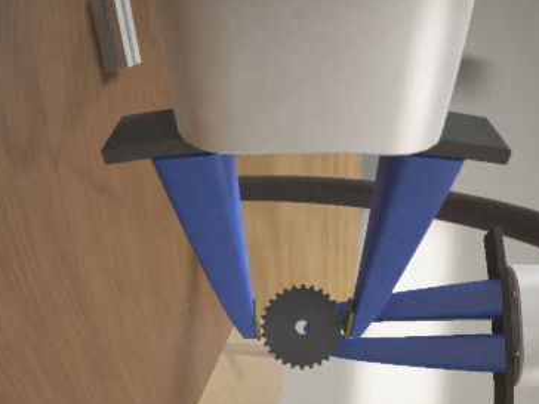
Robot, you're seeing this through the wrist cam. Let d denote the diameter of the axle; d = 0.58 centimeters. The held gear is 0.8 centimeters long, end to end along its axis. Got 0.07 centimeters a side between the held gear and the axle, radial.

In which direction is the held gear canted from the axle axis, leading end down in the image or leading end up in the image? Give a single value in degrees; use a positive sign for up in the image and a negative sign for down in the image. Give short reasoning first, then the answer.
Leading end at [302, 327]
10 mm back along its center line: [302, 326]
If it were straight, that would be at [299, 325]
The difference has a component of 1.4 px down in the image
At about 1.93 px/mm, that's 1.4 / 1.93 = 0.7 mm
Its tail end leans asin(0.7 / 10) = 4° that way, so its leading end points up in the image
Final answer: 4

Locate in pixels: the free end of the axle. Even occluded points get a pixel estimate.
[308, 328]

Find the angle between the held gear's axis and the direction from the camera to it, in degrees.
3°

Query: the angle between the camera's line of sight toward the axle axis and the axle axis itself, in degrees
8°

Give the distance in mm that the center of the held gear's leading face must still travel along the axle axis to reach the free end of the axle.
Unclear when looking along the axis: probably 0 to 14 mm. A side view would help.

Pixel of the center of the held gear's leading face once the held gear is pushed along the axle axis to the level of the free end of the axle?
[303, 328]

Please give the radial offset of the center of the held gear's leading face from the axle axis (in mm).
2.8 mm
